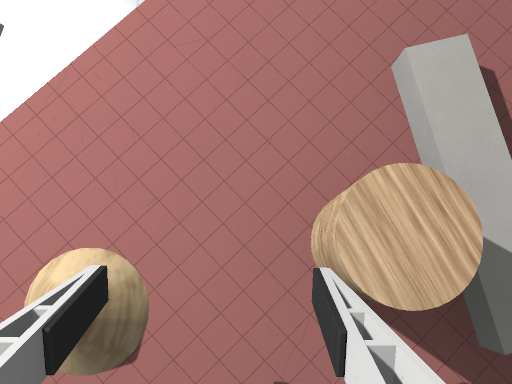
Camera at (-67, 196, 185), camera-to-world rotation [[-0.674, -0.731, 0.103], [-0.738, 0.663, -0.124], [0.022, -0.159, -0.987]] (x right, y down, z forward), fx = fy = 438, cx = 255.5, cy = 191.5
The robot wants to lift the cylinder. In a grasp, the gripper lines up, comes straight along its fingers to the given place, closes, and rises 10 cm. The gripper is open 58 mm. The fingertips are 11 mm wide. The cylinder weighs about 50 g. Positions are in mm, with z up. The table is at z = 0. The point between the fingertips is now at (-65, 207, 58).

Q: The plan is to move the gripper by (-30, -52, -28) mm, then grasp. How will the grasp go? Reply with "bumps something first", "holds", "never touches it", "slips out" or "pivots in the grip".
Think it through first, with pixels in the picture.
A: Open fingertips: (301, 240) and (464, 242)
Their height above the table: 30 mm
Way in: clear.
The fingers overlap it by 27 mm from their tips.
Width at the pads: 44 mm
Once gripped, the pads press on it head-on.
Weight: about 50 g
Center of mass: (382, 239)
The pads can hold that.
Answer: holds
